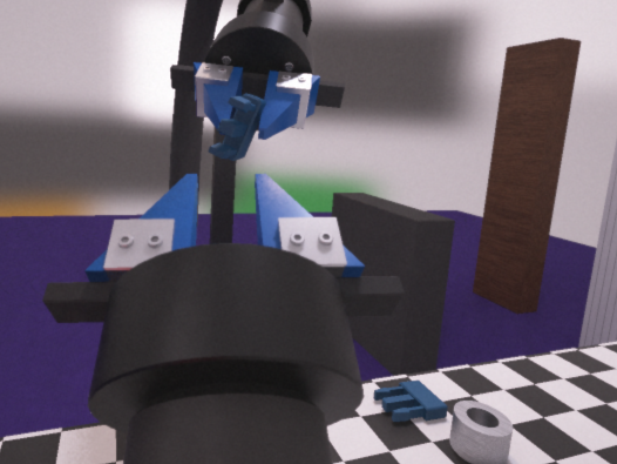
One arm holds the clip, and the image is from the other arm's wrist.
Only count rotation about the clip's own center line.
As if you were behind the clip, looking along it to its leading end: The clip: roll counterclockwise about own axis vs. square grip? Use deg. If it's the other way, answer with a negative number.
17
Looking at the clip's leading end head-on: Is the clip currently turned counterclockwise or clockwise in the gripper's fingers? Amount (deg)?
17 deg clockwise
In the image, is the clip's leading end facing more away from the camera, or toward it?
toward
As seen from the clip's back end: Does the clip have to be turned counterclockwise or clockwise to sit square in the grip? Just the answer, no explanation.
clockwise
